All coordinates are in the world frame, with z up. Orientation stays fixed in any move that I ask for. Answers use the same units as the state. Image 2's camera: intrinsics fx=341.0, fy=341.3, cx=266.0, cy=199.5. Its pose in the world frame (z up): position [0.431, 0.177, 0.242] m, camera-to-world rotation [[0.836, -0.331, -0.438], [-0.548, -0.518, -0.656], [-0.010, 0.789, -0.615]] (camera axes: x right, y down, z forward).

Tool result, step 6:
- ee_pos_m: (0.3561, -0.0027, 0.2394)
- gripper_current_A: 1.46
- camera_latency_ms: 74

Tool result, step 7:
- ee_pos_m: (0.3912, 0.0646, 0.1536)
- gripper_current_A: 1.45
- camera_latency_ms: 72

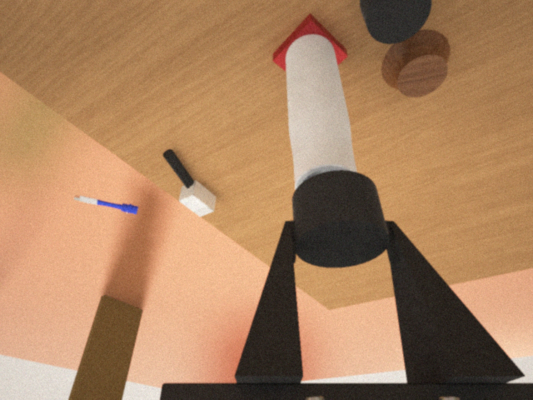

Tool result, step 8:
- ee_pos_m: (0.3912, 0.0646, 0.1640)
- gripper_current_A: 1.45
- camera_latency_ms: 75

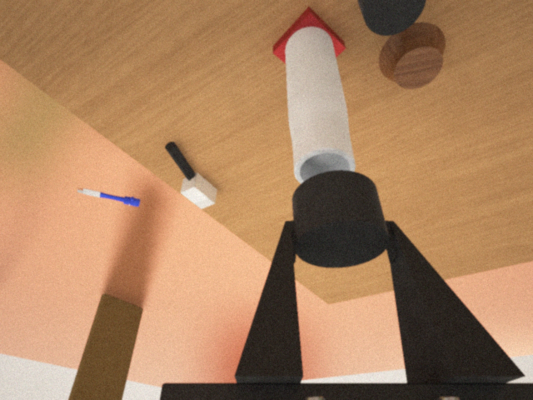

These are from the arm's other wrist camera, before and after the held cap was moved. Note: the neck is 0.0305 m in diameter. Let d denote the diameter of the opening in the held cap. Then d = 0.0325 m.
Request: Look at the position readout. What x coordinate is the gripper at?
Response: 0.3912 m
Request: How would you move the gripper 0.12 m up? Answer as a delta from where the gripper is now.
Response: (0.0000, 0.0000, 0.1200)
